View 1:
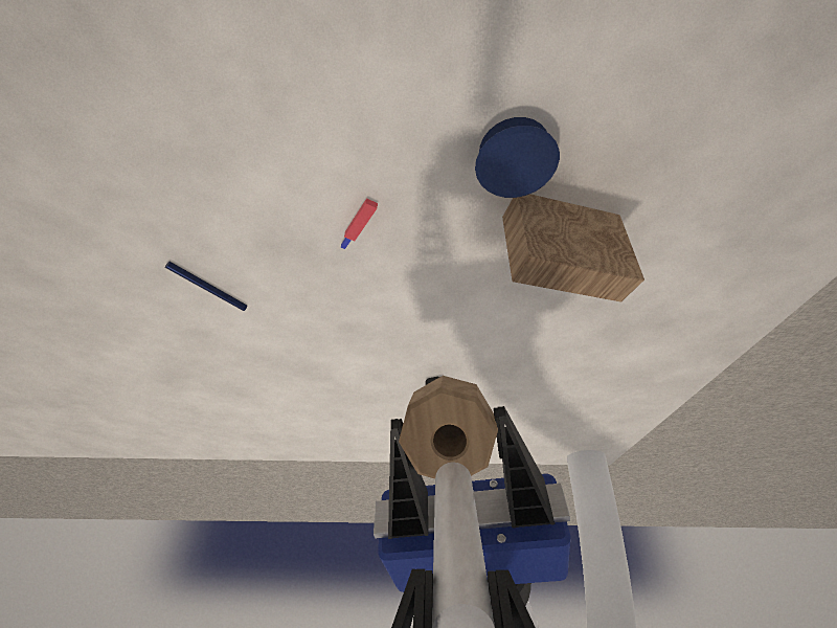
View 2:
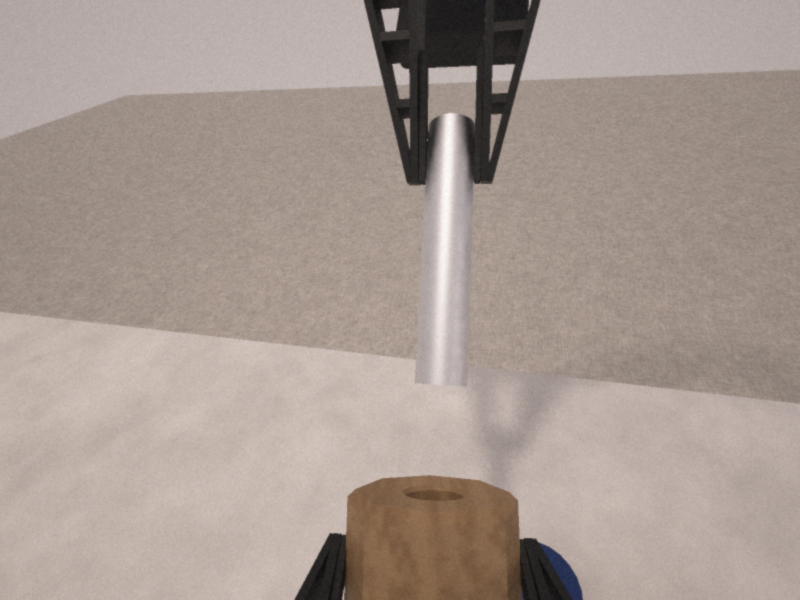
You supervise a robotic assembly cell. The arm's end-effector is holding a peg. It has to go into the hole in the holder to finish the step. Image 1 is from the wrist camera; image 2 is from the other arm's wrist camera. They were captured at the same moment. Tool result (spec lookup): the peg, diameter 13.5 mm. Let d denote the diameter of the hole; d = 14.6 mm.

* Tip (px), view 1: (453, 479)
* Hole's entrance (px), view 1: (449, 441)
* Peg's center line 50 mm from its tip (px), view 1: (459, 564)
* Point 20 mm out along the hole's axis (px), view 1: (448, 460)
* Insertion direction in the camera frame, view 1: [0.10, -0.08, 0.99]
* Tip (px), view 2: (440, 384)
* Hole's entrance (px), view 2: (435, 492)
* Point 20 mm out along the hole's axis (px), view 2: (434, 411)
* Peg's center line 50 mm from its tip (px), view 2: (448, 202)
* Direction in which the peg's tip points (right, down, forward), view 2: [-0.06, 0.98, -0.19]
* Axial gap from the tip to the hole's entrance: 26.9 mm
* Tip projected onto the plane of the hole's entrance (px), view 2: (441, 497)
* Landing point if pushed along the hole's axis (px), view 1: (454, 452)
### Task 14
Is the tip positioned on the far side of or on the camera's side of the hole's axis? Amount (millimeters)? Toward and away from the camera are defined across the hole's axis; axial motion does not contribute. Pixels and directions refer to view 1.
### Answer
Far side, 4.4 mm
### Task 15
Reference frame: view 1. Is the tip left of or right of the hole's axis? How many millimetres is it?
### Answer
Right, 2.4 mm
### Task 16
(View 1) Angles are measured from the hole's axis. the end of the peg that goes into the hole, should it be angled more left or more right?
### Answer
right
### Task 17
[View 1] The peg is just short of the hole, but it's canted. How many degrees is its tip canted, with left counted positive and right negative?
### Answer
+3°
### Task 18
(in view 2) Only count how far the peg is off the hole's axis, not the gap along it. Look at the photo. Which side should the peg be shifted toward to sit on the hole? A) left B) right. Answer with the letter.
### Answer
A
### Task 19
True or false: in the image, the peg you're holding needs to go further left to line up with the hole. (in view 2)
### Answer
True
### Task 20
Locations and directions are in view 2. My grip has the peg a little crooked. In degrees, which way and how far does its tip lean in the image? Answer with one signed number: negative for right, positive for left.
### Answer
3°
